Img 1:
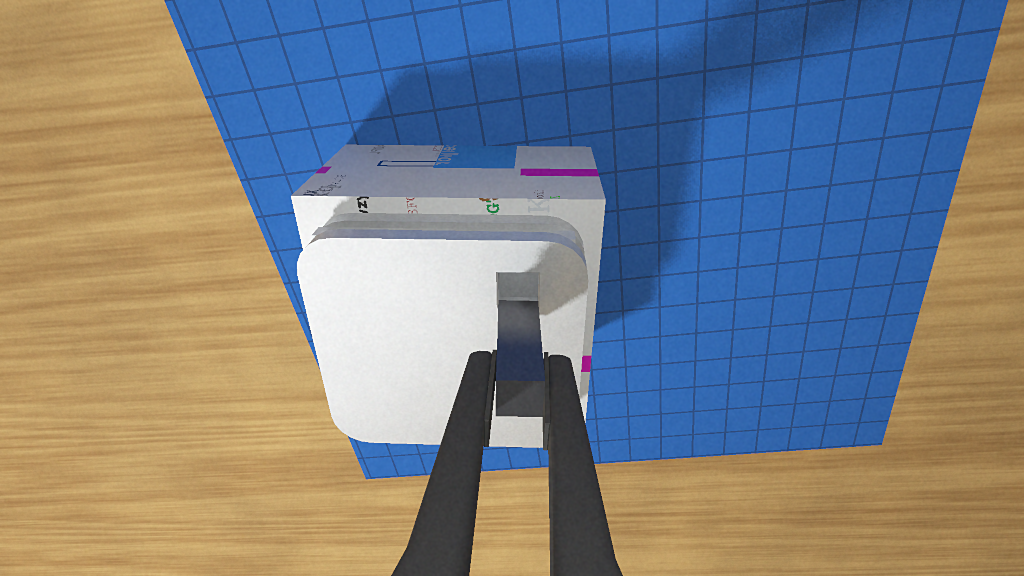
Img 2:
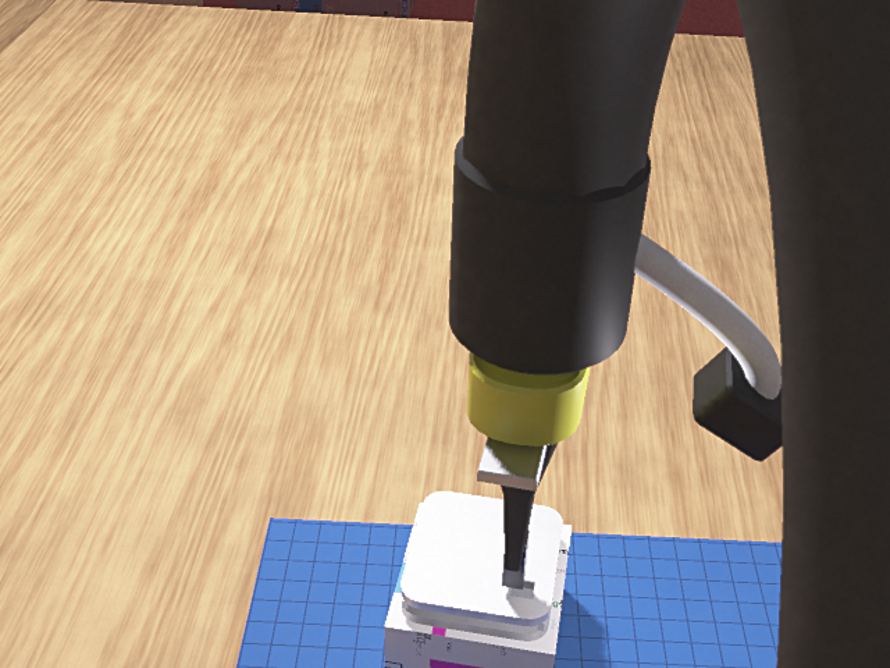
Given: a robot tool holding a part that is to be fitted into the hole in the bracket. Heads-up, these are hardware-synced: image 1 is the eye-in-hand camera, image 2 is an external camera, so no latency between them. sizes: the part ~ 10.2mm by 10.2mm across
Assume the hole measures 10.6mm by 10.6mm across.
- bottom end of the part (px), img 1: [517, 316]
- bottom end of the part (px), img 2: [513, 579]
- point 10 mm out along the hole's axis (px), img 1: [516, 311]
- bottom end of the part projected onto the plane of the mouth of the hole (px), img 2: [513, 587]
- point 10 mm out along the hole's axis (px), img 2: [524, 574]
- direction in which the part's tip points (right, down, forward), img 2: [-0.02, 0.78, 0.62]
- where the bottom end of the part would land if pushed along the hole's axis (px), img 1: [518, 306]
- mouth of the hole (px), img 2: [522, 588]
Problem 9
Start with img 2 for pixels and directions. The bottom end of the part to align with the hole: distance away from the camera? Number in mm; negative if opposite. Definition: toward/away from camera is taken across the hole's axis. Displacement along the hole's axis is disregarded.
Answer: 0
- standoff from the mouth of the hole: 5 mm
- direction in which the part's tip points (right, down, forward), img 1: [-0.01, -0.52, 0.85]
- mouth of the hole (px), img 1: [518, 291]
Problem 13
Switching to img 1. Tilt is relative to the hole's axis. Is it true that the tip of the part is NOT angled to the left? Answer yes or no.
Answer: no
